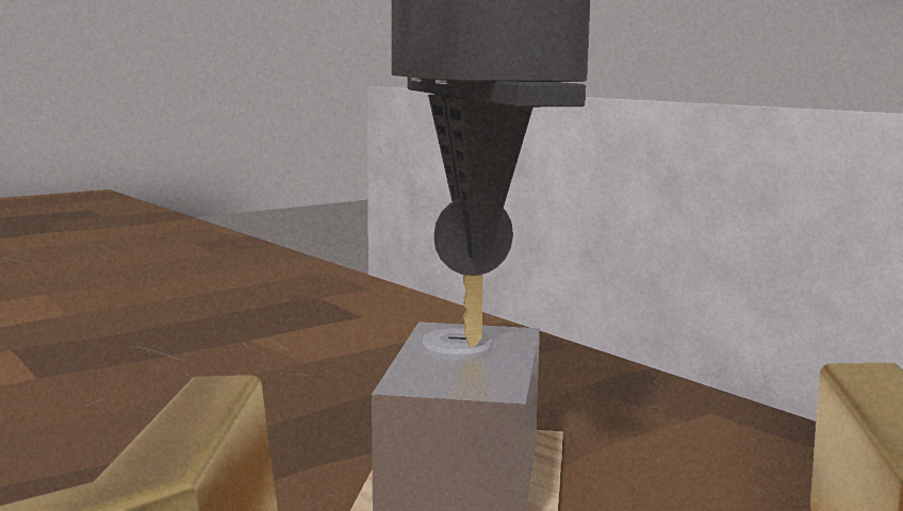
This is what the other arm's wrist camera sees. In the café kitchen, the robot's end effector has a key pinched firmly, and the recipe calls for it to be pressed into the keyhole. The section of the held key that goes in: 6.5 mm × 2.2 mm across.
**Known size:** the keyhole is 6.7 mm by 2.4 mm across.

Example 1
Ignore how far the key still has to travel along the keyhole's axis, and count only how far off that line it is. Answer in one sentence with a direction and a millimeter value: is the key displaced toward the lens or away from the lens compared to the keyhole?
It is displaced 9 mm toward the lens.
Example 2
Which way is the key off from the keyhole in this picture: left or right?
right
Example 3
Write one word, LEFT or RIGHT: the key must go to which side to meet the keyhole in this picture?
LEFT
